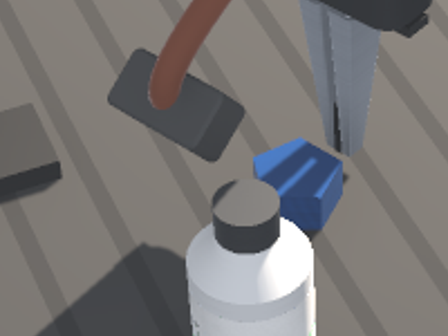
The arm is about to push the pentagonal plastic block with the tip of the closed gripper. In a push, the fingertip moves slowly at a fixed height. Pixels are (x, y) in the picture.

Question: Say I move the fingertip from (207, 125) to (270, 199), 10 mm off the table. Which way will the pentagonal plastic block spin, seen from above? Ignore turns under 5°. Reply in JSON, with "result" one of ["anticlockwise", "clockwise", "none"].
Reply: {"result": "anticlockwise"}
